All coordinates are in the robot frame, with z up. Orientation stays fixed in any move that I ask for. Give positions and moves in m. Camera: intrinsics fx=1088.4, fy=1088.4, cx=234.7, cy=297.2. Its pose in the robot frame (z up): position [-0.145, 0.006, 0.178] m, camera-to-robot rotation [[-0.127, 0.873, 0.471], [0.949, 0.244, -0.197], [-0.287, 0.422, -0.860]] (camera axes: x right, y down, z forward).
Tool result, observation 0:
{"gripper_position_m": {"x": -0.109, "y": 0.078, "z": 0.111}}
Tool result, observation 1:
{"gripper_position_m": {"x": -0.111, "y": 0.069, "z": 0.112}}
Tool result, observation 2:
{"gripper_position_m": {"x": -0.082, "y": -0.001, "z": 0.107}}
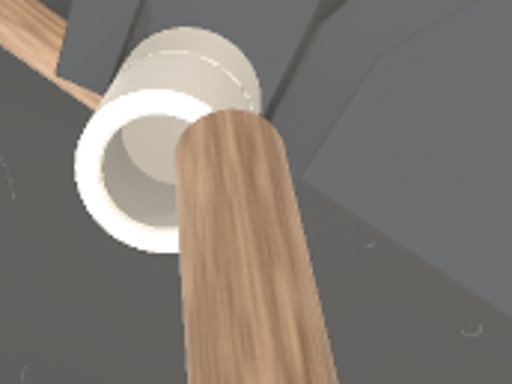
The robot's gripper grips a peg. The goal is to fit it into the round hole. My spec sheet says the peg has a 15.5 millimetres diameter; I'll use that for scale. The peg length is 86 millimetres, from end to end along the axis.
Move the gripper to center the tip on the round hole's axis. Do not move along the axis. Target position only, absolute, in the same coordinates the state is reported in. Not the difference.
{"x": -0.076, "y": -0.010, "z": 0.109}

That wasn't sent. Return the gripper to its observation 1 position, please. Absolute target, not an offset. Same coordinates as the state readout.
{"x": -0.111, "y": 0.069, "z": 0.112}
